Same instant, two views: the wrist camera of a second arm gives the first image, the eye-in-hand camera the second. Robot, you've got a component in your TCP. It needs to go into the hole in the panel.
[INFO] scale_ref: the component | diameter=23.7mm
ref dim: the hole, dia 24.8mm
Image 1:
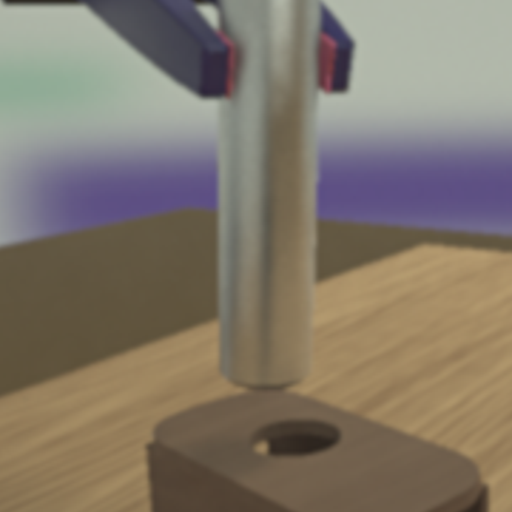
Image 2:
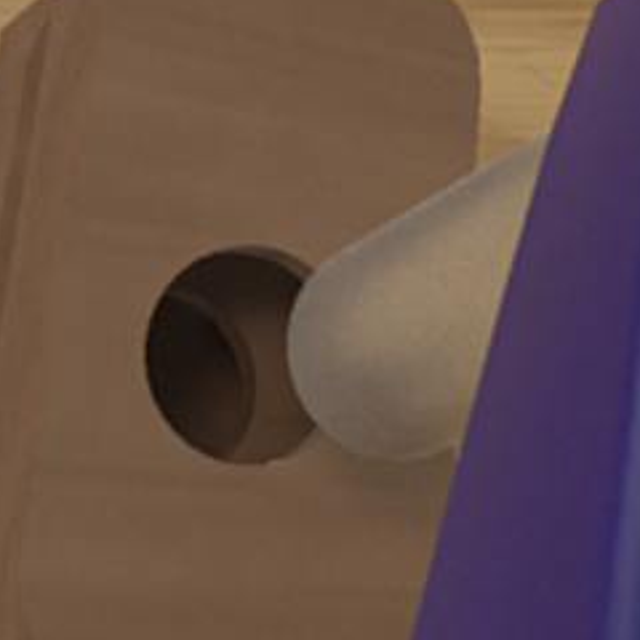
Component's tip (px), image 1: (265, 376)
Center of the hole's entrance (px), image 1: (295, 437)
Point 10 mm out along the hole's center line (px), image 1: (293, 401)
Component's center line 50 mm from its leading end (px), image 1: (267, 182)
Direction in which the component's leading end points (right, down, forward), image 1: [-0.03, 0.97, 0.24]
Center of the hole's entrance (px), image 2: (252, 353)
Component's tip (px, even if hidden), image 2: (385, 352)
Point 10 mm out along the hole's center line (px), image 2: (290, 339)
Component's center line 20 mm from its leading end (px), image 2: (472, 310)
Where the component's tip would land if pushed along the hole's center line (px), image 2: (311, 377)
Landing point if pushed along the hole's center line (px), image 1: (269, 443)

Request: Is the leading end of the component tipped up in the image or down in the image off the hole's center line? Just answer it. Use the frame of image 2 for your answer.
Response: Down

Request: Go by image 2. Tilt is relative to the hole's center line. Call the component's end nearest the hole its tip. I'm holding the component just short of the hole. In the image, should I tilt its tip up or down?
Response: Up

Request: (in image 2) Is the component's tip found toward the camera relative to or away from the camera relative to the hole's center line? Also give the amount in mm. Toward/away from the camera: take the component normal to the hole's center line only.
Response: Away, 6 mm

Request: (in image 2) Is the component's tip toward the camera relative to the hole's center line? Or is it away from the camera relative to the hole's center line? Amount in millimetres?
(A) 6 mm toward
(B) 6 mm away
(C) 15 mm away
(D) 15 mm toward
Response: B

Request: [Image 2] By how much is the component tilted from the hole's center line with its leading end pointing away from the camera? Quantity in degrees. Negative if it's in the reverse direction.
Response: 1
